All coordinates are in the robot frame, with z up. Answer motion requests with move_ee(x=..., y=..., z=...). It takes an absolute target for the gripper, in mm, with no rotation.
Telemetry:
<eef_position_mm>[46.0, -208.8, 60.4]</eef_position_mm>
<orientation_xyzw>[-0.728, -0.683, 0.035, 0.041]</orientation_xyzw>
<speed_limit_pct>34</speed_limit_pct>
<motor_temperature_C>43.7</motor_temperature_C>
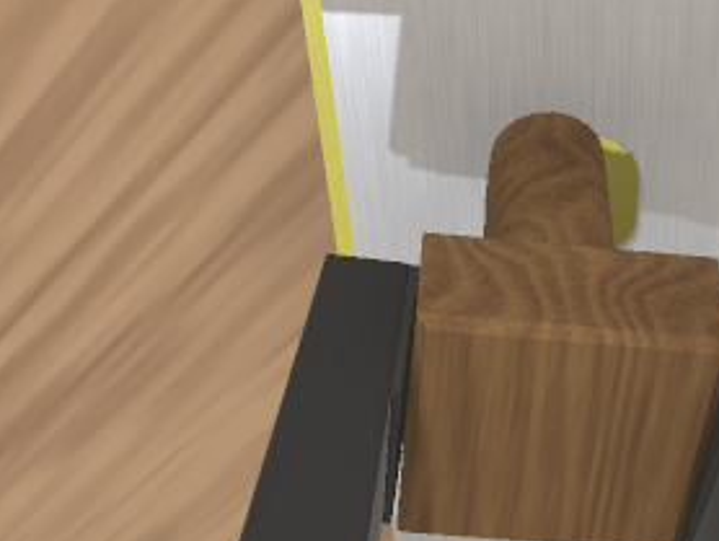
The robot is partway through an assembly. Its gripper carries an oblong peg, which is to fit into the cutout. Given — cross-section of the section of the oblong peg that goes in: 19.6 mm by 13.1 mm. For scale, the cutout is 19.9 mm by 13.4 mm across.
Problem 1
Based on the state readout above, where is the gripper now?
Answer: [46.0, -208.8, 60.4]
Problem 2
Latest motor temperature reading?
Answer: 43.7 C
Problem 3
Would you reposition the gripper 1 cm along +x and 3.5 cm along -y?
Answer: move_ee(x=56.0, y=-243.8, z=60.4)
